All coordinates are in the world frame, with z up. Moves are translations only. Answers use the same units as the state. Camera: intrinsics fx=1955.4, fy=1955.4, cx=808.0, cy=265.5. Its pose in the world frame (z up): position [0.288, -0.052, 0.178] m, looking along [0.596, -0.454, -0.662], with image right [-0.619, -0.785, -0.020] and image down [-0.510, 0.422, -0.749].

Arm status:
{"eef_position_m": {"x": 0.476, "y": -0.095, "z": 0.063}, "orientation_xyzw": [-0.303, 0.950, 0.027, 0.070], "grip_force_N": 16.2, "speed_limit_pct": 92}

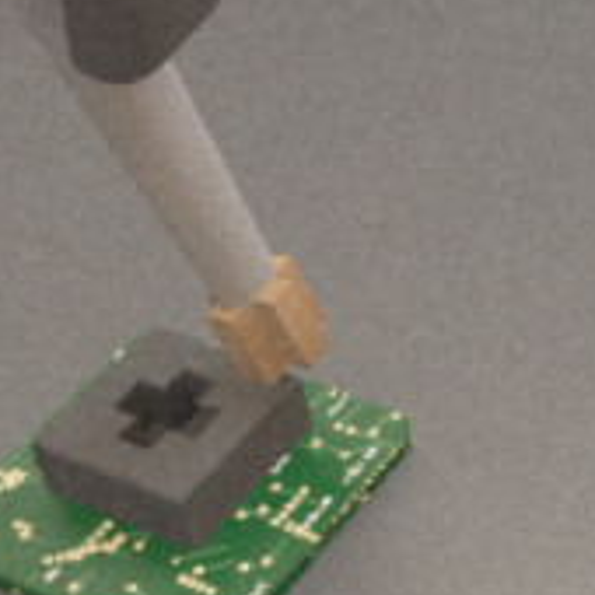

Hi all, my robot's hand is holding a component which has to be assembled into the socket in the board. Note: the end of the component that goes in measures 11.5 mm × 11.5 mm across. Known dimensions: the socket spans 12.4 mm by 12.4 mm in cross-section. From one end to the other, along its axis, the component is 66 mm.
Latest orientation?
[-0.303, 0.950, 0.027, 0.070]
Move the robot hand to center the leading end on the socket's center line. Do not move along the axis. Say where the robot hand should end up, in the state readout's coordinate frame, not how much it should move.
{"x": 0.479, "y": -0.080, "z": 0.063}
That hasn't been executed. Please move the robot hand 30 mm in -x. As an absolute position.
{"x": 0.446, "y": -0.095, "z": 0.063}
